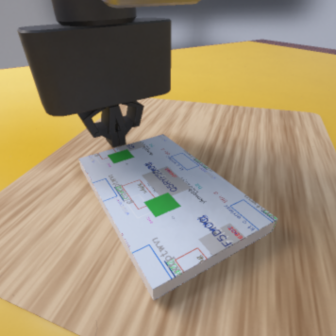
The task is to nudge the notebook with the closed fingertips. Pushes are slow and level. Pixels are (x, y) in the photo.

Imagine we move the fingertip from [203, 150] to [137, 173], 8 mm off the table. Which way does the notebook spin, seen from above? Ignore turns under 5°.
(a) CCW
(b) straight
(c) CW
a
